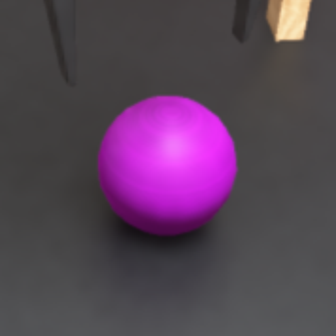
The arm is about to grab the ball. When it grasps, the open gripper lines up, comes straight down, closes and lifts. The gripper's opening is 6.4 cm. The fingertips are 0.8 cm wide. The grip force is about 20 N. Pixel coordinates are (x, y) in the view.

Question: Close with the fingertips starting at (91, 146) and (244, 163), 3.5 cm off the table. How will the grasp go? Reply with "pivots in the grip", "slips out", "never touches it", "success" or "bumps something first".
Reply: success
